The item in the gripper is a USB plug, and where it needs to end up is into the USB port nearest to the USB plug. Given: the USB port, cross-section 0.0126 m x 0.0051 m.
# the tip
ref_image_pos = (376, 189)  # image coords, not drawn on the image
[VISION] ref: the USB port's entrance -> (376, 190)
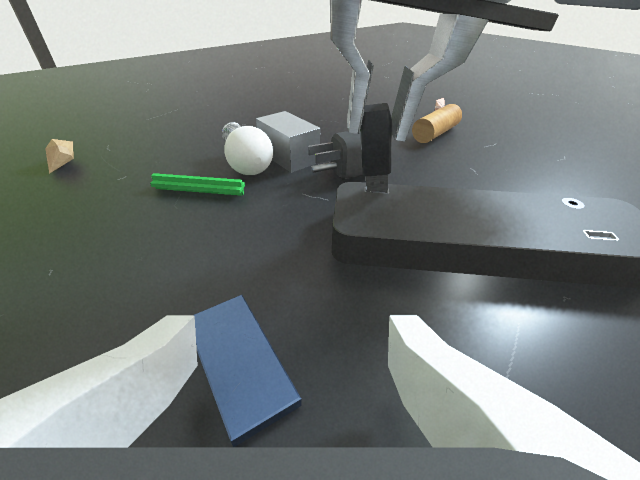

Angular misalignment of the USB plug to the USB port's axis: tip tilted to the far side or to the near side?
Far side
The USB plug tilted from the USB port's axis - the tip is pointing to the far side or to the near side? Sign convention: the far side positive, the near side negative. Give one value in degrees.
+7
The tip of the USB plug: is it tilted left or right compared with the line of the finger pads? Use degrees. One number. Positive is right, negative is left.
+16
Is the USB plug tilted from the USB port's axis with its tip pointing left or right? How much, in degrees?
7° right
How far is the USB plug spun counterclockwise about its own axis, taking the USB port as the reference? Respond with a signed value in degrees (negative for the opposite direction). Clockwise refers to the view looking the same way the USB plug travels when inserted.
+4
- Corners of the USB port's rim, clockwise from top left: (365, 187), (387, 188), (388, 193), (365, 191)
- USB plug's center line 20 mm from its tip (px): (376, 158)
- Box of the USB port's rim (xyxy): [365, 187, 388, 193]
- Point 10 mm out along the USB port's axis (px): (379, 174)
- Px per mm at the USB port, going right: 1.8
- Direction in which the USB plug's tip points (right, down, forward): [0.14, 0.70, 0.71]
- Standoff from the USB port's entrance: 1 mm
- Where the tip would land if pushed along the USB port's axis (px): (376, 190)
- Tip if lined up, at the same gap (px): (377, 188)
